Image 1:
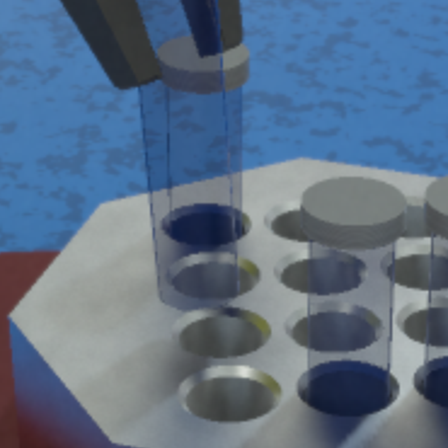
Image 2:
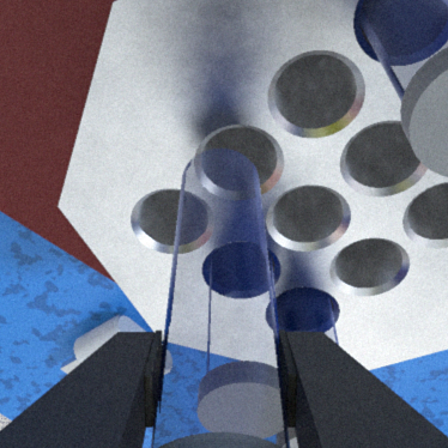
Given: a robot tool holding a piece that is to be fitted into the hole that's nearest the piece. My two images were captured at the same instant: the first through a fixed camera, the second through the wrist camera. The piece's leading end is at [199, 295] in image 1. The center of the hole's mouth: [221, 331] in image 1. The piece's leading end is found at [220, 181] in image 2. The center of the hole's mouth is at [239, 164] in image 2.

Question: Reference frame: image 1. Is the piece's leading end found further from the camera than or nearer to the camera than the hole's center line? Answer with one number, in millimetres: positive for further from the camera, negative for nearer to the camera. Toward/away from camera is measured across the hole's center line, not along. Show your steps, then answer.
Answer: Image 1: tip at [199, 295], hole at [221, 331]
Image 2: tip at [220, 181], hole at [239, 164]
Let g be the gap along the axis, d the offset away from image 1's camera, and s the offset to the right in image 1
s ≈ -5.6 mm
In image 1 it looks 9.7 mm out along the axis: 0.85 g + 0.52 d = 9.7
In image 2 it looks 4.5 mm out along the axis: 0.54 g - 0.55 d + 0.63 s = 4.5
Solving: g = 12.7 mm, d = -2.1 mm
Answer: -2.1
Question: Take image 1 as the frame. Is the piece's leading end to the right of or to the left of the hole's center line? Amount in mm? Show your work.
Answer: Tip at [199, 295], hole at [221, 331]
Gap along the axis ≈ 12.7 mm
Pushed straight in, it lands at [200, 336]
Its miss has a component of 21.1 px to the left
Scale that way ≈ 3.75 px/mm
Offset = 21.1 / 3.75 = 5.6 mm
Answer: left, 5.6 mm
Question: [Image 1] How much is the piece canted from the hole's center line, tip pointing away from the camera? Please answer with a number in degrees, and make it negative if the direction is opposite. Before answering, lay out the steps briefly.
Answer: If it were straight, the piece would be seen about 60° from end-on
It's seen about 64° from end-on
Its rear end leans 64 - 60 = 4° further from the camera, so its tip points nearer to the camera
Answer: -4
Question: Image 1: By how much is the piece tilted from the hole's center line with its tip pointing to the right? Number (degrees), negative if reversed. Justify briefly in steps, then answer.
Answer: Tip at [199, 295]
50 mm back along its center line: [183, 116]
If it were straight, that would be at [196, 121]
The difference has a component of 12.2 px to the left
At about 4.01 px/mm, that's 12.2 / 4.01 = 3.0 mm
Its rear end leans asin(3.0 / 50) = 3° that way, so its tip points to the right
Answer: 3
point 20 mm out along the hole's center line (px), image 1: [220, 266]
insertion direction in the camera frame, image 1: [-0.03, 0.83, 0.55]
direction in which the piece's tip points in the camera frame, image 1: [0.03, 0.87, 0.50]
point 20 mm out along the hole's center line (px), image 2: [240, 204]
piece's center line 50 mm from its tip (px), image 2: [220, 302]
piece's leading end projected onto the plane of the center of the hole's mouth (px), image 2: [220, 156]
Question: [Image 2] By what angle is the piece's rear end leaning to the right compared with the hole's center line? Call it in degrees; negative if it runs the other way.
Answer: 1
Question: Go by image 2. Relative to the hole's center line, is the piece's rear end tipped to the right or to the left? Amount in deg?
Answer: right, 1 deg
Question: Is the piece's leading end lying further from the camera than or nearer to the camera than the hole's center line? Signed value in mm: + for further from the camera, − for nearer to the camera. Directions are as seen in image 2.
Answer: -2.7
